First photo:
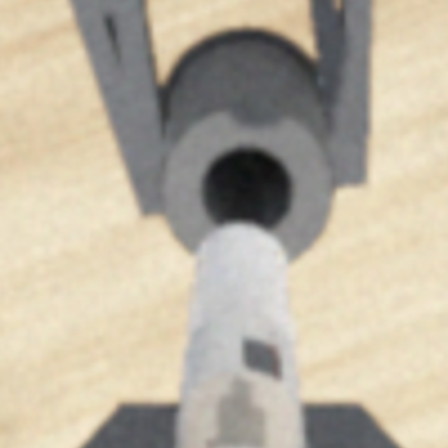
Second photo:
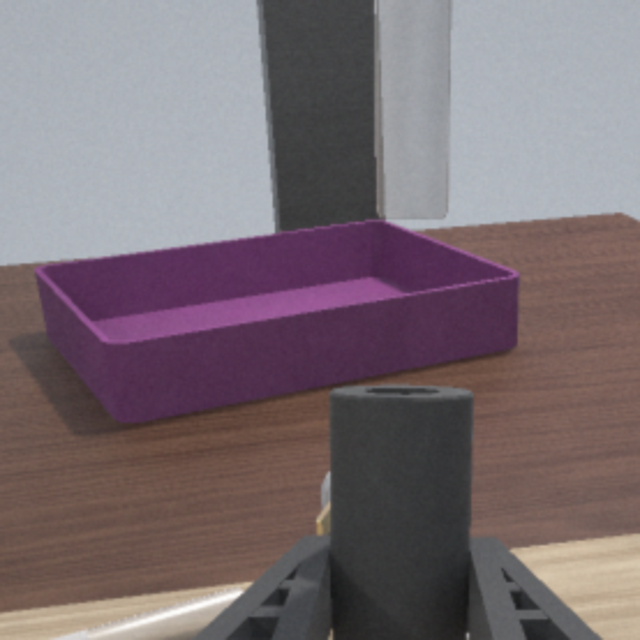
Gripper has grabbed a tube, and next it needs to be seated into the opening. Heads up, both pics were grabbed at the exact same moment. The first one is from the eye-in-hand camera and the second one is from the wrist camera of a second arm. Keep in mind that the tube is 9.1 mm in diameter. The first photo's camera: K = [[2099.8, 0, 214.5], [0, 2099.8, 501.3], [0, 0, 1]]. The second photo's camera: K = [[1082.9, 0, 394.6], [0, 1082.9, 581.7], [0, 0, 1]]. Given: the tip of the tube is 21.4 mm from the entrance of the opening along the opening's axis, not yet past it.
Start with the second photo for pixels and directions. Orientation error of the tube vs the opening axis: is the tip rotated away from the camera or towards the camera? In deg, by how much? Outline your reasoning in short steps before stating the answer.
Tip at (412, 217)
20 mm back along its center line: (413, 41)
If it were straight, that would be at (414, 43)
The difference has a component of 3.1 px towards the camera
At about 1.84 px/mm, that's 3.1 / 1.84 = 1.7 mm
Its rear end leans asin(1.7 / 20) = 5° that way, so its tip points away from the camera
Answer: Away, 5°
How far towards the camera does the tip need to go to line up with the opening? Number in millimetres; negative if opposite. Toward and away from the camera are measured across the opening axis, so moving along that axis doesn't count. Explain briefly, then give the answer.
The second photo: tip at (412, 217), opening at (401, 390)
The first photo: tip at (239, 269), opening at (247, 191)
Let g be the gap along the axis, d the offset away from the second photo's camera, and s the offset to the right in the second photo
s ≈ 1.1 mm
In the second photo it looks 21.5 mm out along the axis: 1.0 g + 0.09 d = 21.5
In the first photo it looks 7.4 mm out along the axis: 0.25 g + 0.96 d + 0.12 s = 7.4
Solving: g = 21.3 mm, d = 2.0 mm
Answer: 2.0
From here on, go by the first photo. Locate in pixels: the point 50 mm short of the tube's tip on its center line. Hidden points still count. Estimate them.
(239, 405)
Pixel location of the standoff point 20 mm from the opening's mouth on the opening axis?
(248, 243)
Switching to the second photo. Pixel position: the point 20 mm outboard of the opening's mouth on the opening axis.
(403, 228)
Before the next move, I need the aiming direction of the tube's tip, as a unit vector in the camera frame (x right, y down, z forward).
[0.00, 0.94, 0.34]
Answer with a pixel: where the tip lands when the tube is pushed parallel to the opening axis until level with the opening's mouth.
(410, 389)
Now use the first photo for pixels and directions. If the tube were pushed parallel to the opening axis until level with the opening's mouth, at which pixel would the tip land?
(239, 211)
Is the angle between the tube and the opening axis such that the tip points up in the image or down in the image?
Down
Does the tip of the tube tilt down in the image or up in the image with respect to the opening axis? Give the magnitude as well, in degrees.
Down, 5°
